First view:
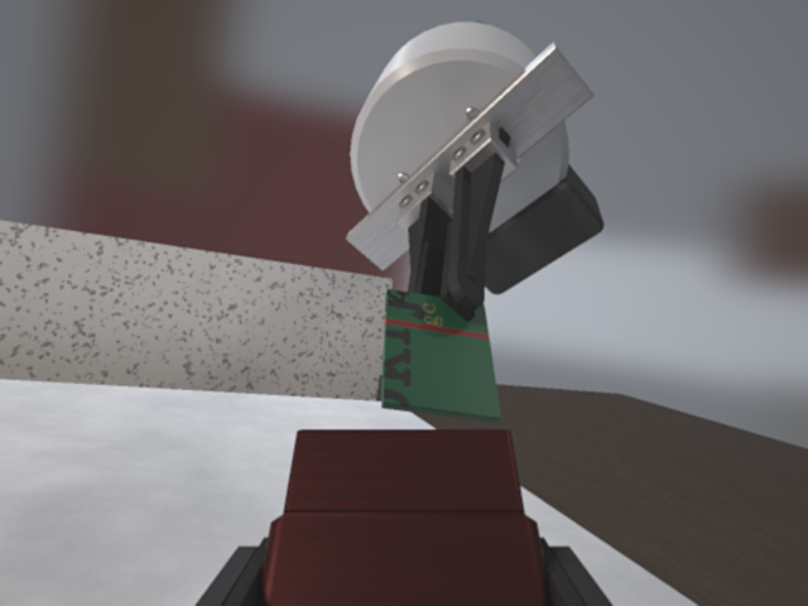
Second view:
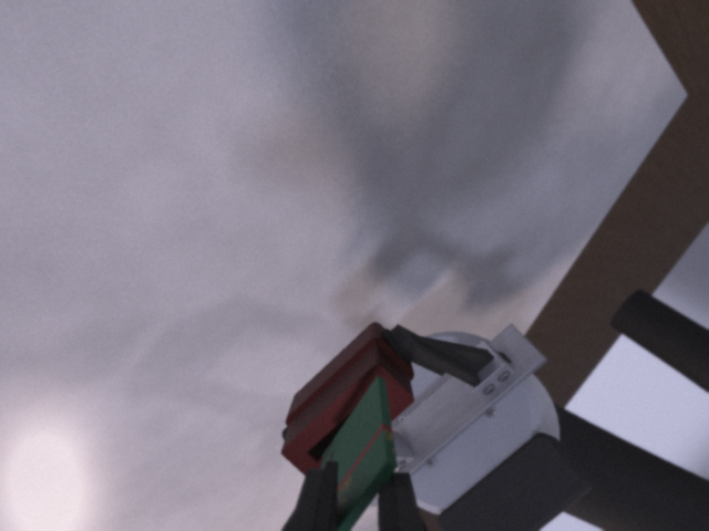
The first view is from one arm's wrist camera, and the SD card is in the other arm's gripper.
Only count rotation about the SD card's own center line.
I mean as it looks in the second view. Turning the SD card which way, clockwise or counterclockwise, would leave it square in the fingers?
Counterclockwise
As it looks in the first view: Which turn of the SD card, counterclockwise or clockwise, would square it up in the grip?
Clockwise
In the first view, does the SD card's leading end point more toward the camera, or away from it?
Toward
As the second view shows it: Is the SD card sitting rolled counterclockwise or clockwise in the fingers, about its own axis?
Clockwise
